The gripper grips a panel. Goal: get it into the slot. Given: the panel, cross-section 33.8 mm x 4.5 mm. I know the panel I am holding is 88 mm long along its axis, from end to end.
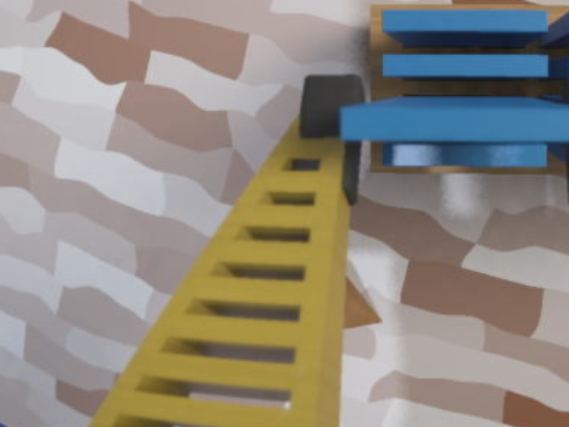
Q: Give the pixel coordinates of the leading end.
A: (464, 105)

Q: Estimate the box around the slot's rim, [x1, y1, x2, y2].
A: [403, 94, 525, 112]

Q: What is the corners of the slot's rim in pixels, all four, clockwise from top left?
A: (403, 94), (525, 95), (524, 112), (403, 111)

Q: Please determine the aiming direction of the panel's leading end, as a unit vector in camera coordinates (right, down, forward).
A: [0.04, -0.06, 1.00]

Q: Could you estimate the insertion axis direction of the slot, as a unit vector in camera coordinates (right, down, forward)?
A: [0.04, -0.06, 1.00]

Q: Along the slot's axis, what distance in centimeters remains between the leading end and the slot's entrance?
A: Can't tell exactly from nearly end-on: probably 0.40 to 2.50 cm. A side view would help.

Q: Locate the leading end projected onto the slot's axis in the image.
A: (464, 104)

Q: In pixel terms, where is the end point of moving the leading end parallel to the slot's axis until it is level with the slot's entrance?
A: (464, 104)

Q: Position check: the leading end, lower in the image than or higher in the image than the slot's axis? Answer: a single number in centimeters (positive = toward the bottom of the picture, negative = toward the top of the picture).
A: 0.02

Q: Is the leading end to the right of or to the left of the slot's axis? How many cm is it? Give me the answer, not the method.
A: 0.00 cm

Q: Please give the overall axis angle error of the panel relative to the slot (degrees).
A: 0 degrees

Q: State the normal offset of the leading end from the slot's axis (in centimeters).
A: 0.02 cm
